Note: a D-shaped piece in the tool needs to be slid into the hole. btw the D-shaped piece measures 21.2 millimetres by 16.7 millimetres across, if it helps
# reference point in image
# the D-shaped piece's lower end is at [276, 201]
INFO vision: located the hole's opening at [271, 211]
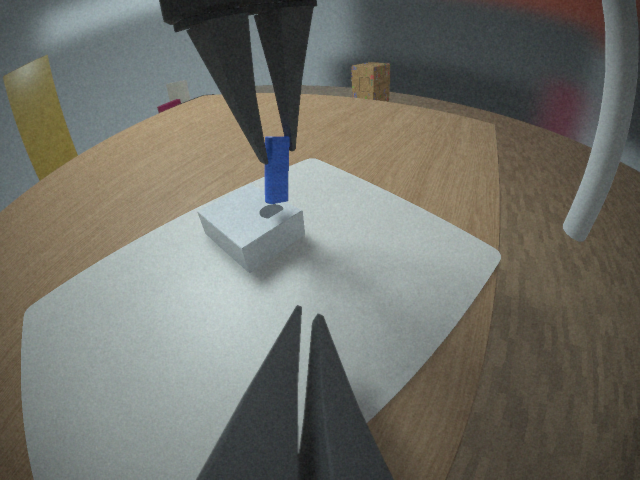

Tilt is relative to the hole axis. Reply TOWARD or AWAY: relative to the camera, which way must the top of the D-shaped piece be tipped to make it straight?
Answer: TOWARD

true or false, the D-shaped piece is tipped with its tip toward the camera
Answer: true

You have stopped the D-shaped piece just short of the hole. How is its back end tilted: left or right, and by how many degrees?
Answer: Right, 9°

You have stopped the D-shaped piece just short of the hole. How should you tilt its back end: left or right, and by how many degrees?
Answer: Left, 9°

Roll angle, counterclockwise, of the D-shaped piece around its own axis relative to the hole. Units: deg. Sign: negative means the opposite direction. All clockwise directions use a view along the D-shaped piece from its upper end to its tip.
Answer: -4

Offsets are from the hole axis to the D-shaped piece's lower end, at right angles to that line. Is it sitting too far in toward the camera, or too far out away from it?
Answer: Too far in toward the camera

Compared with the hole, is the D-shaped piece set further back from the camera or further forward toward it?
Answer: Further forward
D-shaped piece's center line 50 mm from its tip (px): [277, 145]
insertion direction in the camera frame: [0.05, 0.75, 0.65]
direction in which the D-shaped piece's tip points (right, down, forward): [-0.04, 0.93, 0.37]
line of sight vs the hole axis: 56°
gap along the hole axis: 14.6 mm
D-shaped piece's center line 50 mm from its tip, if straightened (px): [268, 150]
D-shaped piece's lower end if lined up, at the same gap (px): [269, 198]
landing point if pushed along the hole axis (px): [278, 214]
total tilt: 20°
